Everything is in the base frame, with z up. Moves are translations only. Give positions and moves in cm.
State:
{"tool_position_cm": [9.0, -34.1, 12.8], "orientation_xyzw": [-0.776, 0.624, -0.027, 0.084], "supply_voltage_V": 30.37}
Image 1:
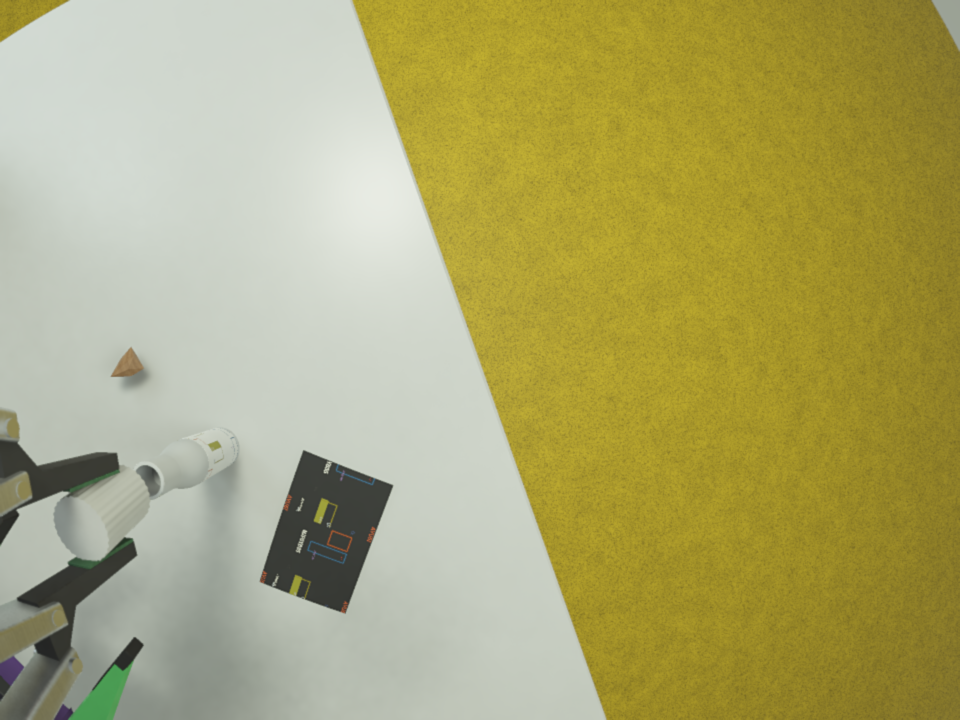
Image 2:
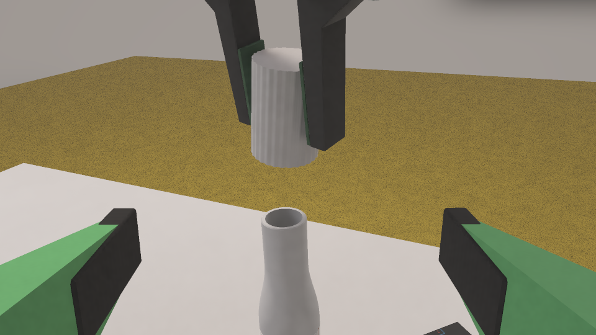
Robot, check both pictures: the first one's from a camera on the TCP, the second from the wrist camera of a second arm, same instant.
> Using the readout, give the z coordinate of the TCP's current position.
12.8
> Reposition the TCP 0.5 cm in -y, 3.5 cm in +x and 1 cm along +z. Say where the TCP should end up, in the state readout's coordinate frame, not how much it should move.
[12.5, -34.6, 13.8]
